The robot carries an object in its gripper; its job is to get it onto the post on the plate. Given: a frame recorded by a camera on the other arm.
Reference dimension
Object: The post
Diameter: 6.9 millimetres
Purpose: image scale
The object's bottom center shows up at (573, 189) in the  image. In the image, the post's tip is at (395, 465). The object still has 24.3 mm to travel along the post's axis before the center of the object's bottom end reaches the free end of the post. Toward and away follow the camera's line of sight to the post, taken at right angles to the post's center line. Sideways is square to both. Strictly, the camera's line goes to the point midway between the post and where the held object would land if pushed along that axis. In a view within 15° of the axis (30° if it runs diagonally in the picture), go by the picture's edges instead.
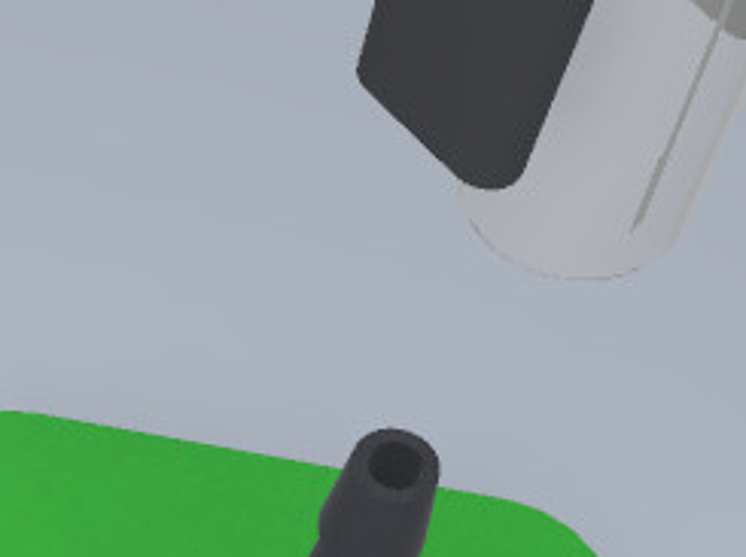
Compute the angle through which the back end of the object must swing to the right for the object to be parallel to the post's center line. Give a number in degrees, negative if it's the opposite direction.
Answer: 3
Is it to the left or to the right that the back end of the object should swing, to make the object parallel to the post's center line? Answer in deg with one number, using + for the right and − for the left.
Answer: 3
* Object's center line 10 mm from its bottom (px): (626, 40)
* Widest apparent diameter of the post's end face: 91 px
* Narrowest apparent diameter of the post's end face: 73 px
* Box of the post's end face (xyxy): [351, 428, 440, 502]
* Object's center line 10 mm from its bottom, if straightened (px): (639, 32)
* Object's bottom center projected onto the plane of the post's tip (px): (453, 469)
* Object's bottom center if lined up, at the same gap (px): (502, 184)
